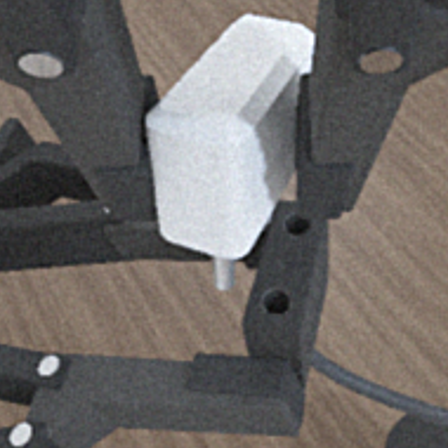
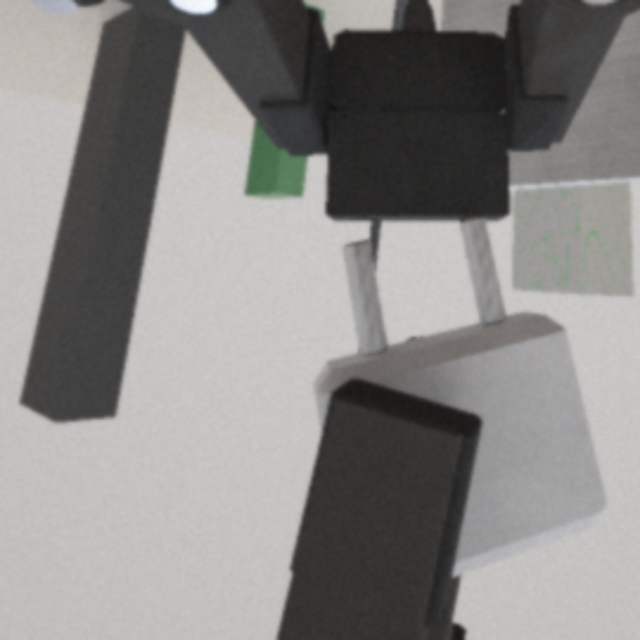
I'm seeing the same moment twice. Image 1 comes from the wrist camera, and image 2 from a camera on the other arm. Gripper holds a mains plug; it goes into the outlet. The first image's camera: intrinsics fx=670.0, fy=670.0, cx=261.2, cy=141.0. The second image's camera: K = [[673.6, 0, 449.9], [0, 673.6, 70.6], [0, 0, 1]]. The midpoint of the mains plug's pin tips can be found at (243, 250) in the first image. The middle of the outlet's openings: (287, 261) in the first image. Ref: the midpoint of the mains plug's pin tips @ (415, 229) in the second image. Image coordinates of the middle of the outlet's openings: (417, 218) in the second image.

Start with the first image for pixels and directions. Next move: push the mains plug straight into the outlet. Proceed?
No. Tilt the mains plug's back end 5° to the left and 10° toward the viewer, pivoting on its tip. Roll it 8° anticlockwise, as seen from its back end. Shift the mains plug 8.7 mm to the right and 2.7 mm toward the viewer. Then push it straight in.
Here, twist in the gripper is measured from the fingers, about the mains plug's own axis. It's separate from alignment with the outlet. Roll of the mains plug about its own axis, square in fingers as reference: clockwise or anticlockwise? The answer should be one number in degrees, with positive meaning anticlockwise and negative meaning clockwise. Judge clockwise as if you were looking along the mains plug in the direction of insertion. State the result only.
-23
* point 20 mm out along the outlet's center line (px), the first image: (281, 204)
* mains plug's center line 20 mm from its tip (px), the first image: (241, 177)
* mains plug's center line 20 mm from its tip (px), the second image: (440, 362)
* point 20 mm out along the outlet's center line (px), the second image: (417, 342)
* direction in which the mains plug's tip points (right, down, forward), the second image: [-0.21, -0.95, 0.25]
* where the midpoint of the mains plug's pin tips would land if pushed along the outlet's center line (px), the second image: (415, 214)
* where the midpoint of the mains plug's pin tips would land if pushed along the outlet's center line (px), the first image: (244, 256)
